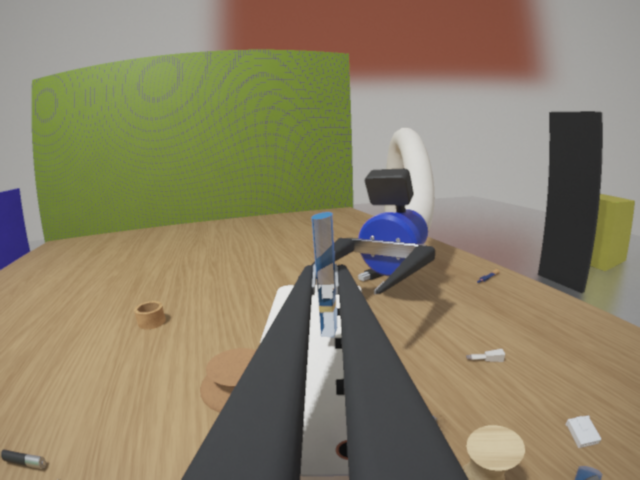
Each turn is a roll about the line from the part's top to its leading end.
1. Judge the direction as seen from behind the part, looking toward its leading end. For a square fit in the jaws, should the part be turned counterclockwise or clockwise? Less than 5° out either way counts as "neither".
counterclockwise
